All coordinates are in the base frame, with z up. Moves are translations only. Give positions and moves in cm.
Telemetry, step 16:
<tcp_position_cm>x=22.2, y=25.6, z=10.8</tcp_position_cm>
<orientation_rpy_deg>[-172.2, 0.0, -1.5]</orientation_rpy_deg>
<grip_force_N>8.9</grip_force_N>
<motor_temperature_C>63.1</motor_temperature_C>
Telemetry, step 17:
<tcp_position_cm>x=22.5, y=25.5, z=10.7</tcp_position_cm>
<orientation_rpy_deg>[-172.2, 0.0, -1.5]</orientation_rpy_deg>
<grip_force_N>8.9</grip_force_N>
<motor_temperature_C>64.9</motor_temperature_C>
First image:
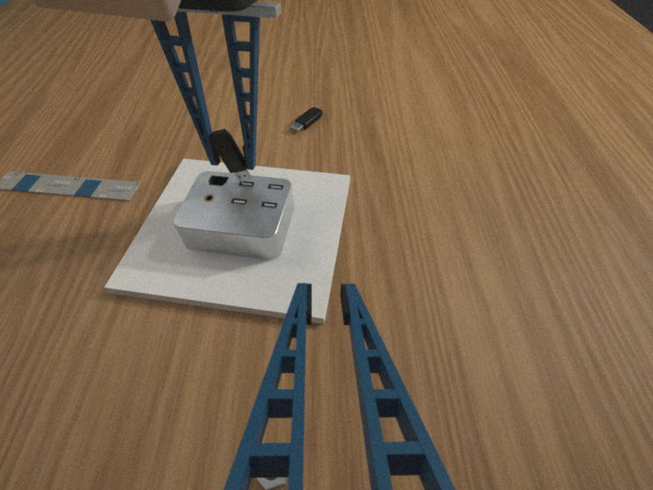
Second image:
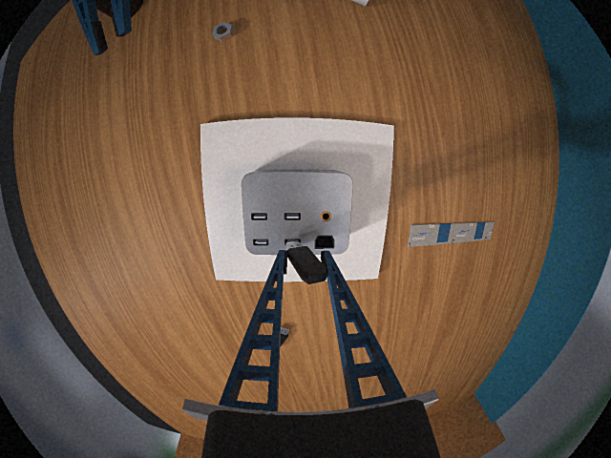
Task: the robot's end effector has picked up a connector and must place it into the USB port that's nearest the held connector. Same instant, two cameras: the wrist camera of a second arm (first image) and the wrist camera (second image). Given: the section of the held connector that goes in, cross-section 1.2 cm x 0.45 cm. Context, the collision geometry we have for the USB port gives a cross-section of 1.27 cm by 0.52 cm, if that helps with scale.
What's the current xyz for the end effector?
x=22.5, y=25.5, z=10.7

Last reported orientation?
[-172.2, 0.0, -1.5]
